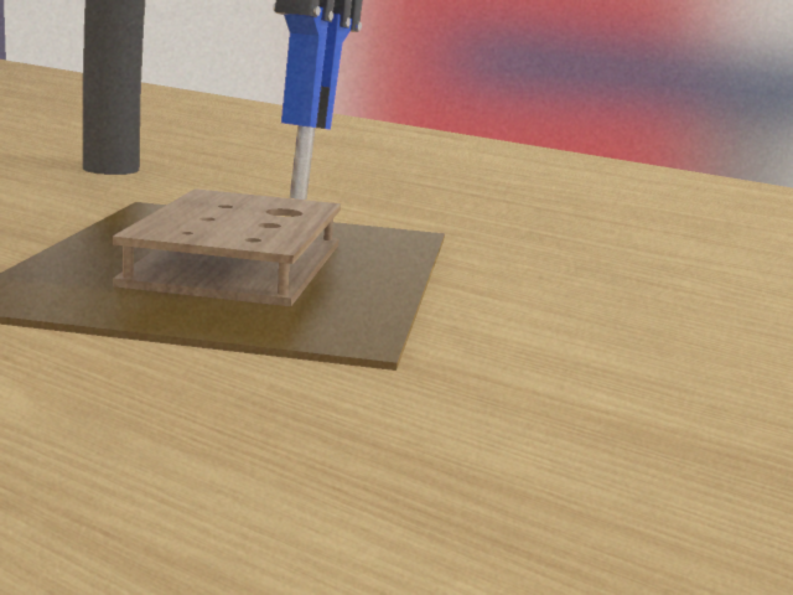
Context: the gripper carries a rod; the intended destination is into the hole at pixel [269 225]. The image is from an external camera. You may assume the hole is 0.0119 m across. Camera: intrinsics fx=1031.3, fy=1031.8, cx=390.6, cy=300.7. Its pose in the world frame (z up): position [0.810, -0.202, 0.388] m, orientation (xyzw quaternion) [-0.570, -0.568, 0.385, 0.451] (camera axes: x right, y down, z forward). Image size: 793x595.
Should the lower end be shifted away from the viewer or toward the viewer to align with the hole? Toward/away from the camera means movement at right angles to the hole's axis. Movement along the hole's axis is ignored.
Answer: toward
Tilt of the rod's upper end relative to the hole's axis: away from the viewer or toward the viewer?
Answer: away
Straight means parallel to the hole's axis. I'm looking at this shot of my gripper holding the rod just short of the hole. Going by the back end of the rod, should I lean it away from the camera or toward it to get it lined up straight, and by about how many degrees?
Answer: Toward the camera, 7.8°
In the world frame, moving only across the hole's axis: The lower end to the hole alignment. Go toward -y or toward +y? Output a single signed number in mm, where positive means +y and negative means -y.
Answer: -13.4
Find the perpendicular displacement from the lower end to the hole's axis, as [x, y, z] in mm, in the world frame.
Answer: [32.9, -13.4, 0.0]
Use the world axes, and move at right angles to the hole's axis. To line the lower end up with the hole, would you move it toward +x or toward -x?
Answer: +x
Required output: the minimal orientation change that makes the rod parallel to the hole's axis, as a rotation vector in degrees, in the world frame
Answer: [4, 8, 0]
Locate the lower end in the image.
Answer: (298, 198)
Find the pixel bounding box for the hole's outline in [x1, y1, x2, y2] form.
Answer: [258, 222, 281, 228]
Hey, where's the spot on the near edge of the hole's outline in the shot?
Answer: (269, 228)
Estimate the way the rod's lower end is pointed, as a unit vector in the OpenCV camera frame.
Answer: [-0.13, 0.98, 0.16]
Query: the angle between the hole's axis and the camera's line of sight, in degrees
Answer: 76.6
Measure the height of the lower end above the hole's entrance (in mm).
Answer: 8.2
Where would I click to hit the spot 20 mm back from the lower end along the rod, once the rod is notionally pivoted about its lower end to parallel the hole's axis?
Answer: (299, 162)
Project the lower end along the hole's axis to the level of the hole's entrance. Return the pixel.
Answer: (297, 213)
